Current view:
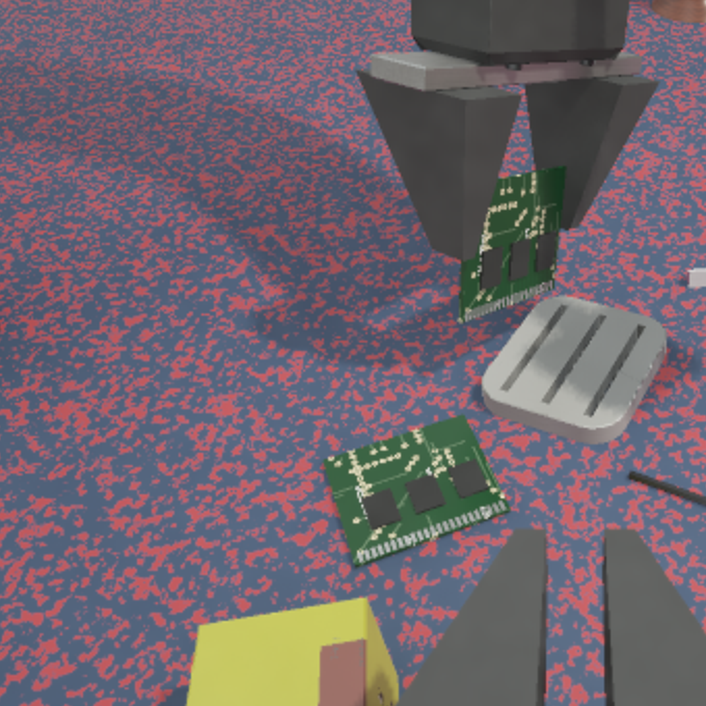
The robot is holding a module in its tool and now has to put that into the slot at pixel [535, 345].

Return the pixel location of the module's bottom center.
x=508, y=304
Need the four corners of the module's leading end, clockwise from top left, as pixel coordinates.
x=459, y=321, x=549, y=288, x=553, y=289, x=462, y=323
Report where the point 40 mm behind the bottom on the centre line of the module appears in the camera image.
x=517, y=190
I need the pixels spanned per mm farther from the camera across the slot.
1.8
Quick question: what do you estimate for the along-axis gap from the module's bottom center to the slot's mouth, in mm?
15.3 mm
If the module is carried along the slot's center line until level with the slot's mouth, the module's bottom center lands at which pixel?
x=512, y=338
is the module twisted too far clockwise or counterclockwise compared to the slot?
clockwise
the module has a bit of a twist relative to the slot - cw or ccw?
cw
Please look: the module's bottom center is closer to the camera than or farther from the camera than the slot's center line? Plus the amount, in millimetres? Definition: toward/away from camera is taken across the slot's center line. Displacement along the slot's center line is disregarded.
Farther, 5.1 mm
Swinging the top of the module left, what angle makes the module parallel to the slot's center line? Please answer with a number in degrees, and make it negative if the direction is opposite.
9.4
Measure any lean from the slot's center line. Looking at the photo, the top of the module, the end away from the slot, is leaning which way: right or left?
right
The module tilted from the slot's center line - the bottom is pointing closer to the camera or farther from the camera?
Closer
